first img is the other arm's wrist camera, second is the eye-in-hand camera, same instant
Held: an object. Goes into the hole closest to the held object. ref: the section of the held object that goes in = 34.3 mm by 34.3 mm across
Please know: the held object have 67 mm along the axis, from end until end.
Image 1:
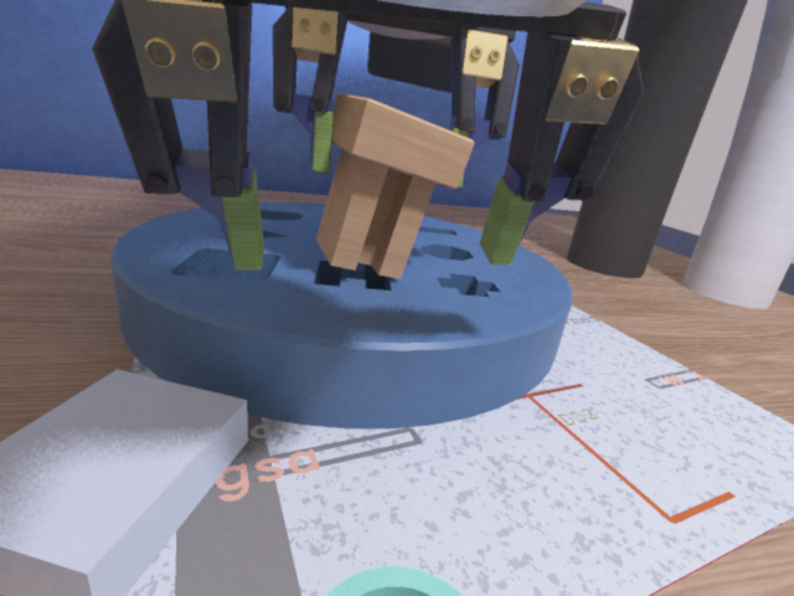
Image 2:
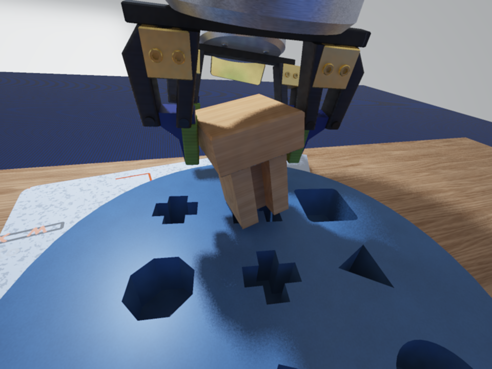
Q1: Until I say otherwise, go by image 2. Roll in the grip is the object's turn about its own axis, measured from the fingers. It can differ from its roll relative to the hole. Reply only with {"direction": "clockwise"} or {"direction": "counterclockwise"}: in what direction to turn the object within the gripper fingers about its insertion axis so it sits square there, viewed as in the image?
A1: {"direction": "clockwise"}

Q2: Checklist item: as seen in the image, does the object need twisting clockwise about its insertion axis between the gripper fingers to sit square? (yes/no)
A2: Yes

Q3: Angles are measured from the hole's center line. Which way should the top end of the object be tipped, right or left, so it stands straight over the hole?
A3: It should be tipped right.

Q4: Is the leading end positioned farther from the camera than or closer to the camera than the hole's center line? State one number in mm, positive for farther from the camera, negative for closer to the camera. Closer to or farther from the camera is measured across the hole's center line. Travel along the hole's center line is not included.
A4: -5.4

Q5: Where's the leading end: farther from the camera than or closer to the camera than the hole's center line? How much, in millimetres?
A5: Closer, 5.4 mm

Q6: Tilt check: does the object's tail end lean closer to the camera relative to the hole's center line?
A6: Yes

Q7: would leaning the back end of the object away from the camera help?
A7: yes

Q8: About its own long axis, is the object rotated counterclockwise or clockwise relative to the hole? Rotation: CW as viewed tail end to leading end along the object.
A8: Counterclockwise

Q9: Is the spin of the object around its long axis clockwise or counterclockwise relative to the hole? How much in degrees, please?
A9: Counterclockwise, 17 degrees
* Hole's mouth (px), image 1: (353, 274)
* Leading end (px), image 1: (357, 258)
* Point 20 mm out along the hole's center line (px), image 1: (357, 233)
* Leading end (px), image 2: (255, 203)
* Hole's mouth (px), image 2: (254, 205)
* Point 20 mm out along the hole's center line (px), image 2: (257, 184)
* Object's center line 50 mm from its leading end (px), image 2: (245, 140)
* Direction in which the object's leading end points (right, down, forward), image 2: [0.12, 0.81, 0.58]
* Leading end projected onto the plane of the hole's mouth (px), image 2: (254, 210)
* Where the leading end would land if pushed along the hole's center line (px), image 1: (355, 271)
